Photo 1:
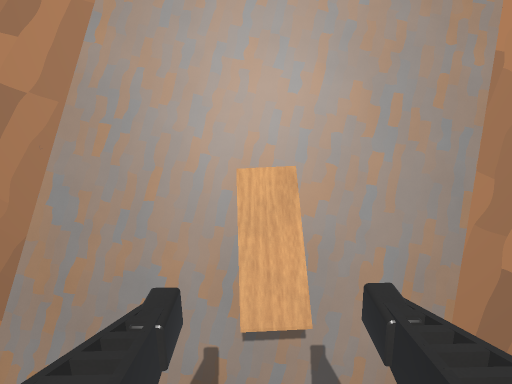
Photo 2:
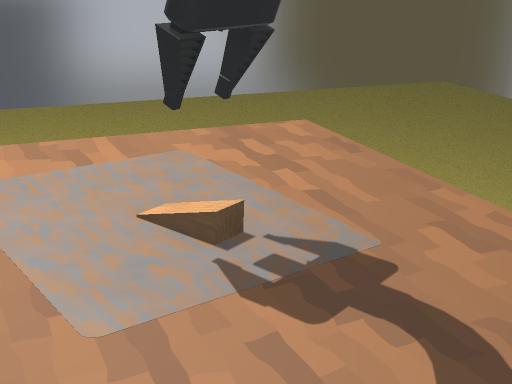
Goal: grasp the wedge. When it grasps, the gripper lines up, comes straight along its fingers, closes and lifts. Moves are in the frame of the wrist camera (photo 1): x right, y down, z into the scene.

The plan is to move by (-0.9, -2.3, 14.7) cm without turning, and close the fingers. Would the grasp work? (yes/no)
no

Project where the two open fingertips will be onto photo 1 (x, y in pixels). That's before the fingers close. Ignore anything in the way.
(211, 214) and (291, 213)

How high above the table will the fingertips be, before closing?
0.1 cm

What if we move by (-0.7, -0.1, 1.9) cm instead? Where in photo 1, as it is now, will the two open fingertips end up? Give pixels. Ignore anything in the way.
(176, 288) and (331, 284)

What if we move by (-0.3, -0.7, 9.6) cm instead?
(210, 245) and (310, 242)

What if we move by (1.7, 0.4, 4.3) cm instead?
(236, 284) and (369, 281)

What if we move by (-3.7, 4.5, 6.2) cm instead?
(140, 349) and (258, 347)
